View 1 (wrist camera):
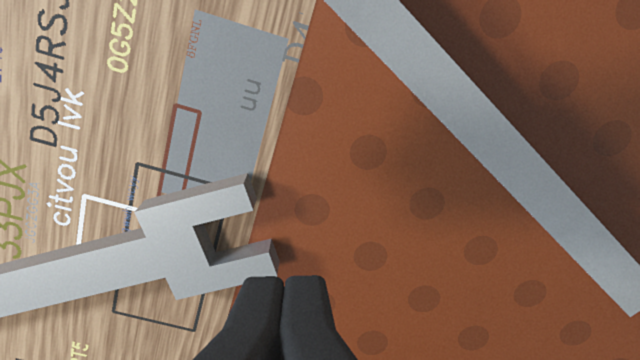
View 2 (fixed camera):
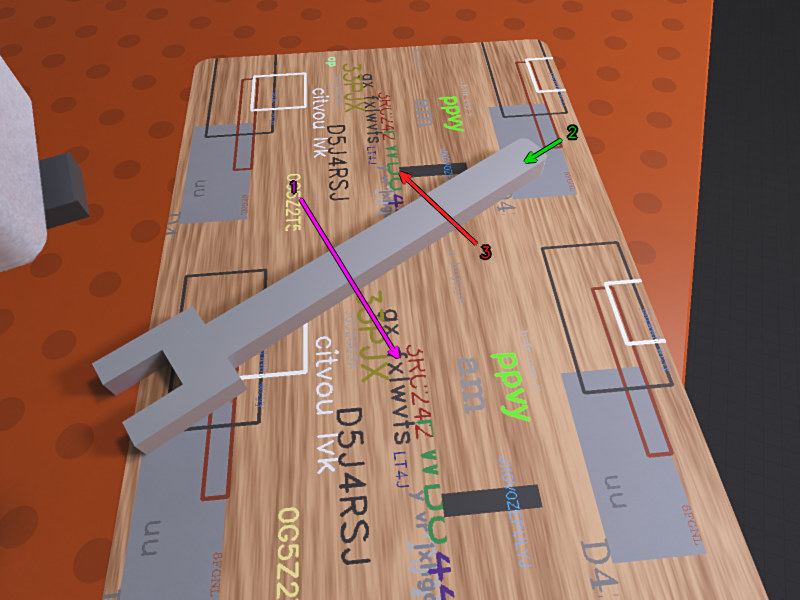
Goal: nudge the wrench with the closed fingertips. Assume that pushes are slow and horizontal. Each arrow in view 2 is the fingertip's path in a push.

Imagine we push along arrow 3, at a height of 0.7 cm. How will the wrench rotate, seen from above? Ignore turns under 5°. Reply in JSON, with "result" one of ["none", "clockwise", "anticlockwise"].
{"result": "anticlockwise"}
